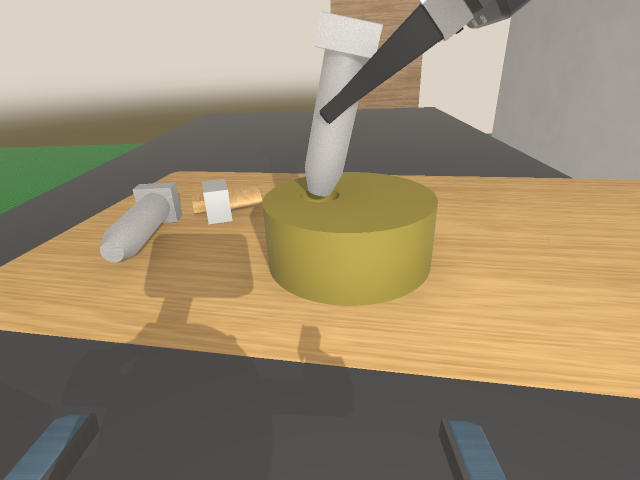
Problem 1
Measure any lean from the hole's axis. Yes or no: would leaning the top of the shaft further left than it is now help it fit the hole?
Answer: yes

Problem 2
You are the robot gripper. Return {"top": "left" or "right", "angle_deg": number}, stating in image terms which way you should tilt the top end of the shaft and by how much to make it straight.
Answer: {"top": "left", "angle_deg": 12}

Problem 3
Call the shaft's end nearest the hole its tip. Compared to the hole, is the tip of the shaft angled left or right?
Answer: Left.

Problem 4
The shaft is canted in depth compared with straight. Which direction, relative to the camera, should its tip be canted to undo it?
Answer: Toward the camera
